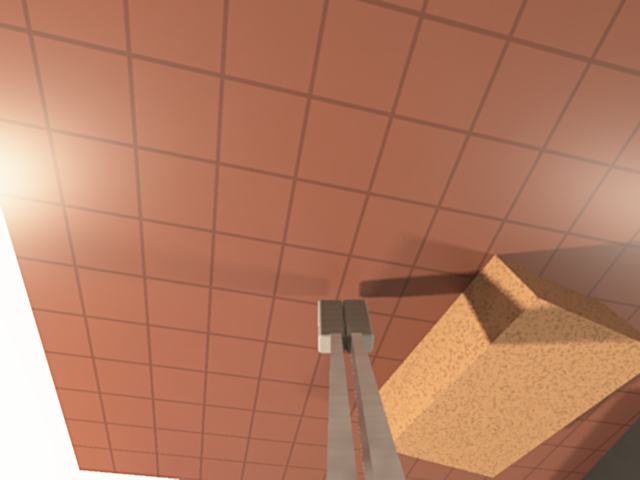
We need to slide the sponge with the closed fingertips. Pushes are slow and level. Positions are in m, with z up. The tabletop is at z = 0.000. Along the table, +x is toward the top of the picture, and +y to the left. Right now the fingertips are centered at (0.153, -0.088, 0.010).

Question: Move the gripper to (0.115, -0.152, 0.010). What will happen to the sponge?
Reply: It slides along with almost no turn.
